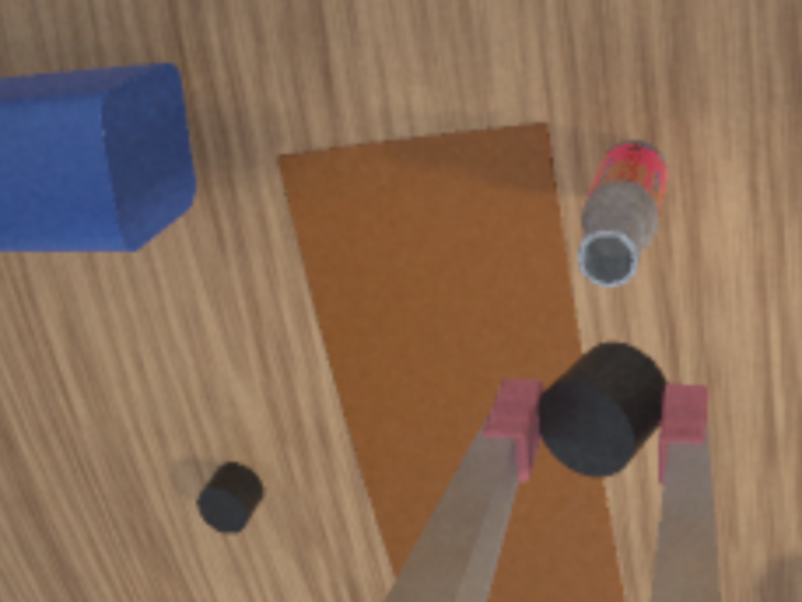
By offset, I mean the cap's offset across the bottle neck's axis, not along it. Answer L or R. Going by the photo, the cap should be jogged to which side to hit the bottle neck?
L
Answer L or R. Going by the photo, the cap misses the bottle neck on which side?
R
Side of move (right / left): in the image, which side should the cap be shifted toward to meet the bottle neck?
Left
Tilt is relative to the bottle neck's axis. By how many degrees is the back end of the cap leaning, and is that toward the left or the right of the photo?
20°, toward the left.
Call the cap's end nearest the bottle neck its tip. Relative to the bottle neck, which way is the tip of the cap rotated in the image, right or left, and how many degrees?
Right, 20 degrees
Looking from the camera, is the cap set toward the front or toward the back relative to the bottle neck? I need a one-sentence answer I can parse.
It is set toward the back.
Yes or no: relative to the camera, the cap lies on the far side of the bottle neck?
Yes
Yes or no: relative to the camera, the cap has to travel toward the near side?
Yes
